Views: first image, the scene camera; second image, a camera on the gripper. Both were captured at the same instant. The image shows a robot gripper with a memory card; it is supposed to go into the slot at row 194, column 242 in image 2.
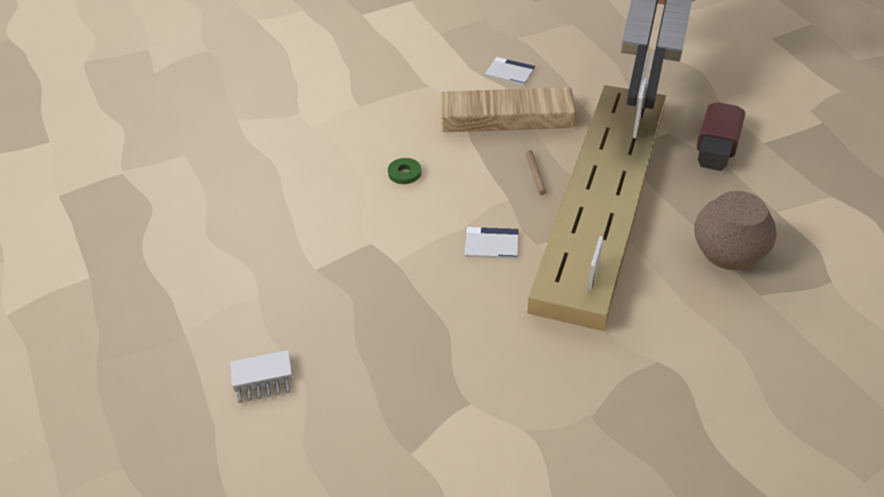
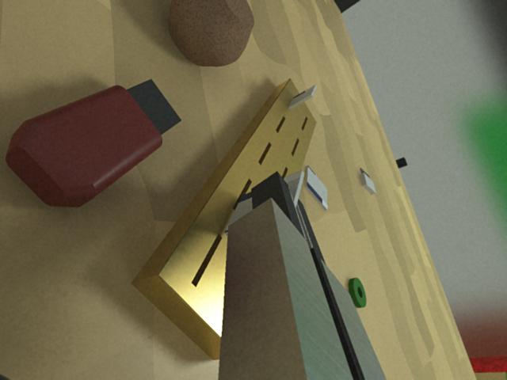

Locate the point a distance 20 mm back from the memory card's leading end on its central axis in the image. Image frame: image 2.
(272, 199)

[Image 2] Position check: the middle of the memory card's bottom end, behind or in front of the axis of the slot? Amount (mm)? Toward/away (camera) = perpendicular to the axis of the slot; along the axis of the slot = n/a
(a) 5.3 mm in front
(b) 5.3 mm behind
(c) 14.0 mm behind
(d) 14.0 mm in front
d

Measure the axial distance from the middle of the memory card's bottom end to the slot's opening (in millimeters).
1.6 mm

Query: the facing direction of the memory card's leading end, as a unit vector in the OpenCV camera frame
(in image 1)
[0.03, 0.70, 0.71]

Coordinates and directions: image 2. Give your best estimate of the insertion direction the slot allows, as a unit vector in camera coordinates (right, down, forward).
[-0.78, 0.34, 0.53]

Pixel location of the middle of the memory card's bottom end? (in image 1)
(636, 127)

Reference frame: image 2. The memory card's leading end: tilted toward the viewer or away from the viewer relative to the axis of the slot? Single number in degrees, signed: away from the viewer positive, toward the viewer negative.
1

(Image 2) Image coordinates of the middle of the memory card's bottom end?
(234, 214)

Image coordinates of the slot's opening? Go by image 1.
(632, 143)

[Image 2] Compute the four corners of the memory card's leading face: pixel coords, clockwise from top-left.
(241, 195), (244, 199), (227, 236), (223, 233)

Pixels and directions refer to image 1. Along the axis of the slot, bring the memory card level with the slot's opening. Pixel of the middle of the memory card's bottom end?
(636, 129)

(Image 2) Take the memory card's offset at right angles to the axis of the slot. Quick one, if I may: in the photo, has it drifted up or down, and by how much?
Down, 7.1 mm

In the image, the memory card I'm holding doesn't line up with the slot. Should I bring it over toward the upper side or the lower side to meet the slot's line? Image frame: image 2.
upper

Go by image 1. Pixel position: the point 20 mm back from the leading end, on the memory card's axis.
(640, 102)

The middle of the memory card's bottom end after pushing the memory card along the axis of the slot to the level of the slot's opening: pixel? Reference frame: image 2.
(232, 215)

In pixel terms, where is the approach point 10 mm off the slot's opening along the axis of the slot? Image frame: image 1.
(634, 131)

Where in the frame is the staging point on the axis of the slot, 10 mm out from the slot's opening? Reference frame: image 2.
(259, 186)

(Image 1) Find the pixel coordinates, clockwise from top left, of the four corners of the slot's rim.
(634, 132), (637, 132), (631, 155), (627, 154)
